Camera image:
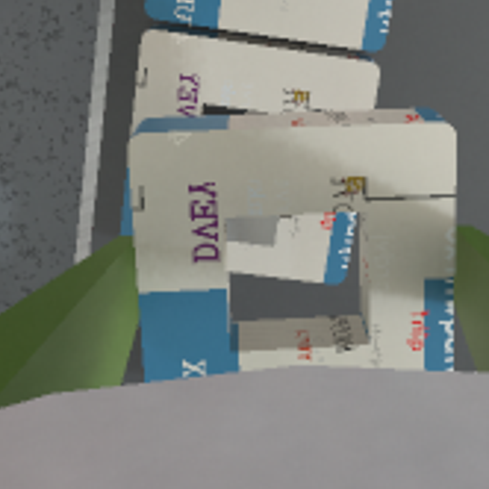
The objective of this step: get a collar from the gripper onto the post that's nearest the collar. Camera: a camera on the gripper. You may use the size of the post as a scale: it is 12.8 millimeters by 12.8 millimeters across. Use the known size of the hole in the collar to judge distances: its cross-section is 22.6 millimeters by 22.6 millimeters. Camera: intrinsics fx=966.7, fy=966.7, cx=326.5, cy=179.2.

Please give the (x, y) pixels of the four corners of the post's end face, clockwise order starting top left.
(212, 169), (284, 179), (274, 246), (203, 237)
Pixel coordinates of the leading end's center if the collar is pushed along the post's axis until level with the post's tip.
(292, 239)
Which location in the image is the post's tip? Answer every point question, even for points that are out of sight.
(243, 208)
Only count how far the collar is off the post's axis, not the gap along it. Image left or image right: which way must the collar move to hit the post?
Image left
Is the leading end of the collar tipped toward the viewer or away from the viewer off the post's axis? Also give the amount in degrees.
0°
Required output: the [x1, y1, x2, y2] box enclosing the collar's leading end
[135, 106, 440, 399]
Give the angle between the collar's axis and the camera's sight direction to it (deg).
19°
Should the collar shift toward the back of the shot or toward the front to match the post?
Toward the front
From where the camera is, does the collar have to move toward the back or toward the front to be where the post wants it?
front
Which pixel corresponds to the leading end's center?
(294, 256)
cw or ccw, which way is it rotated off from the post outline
ccw
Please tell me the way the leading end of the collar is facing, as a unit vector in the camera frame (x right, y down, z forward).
[-0.08, -0.25, 0.96]
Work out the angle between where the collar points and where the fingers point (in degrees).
3°
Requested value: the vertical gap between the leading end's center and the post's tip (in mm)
9.5 mm
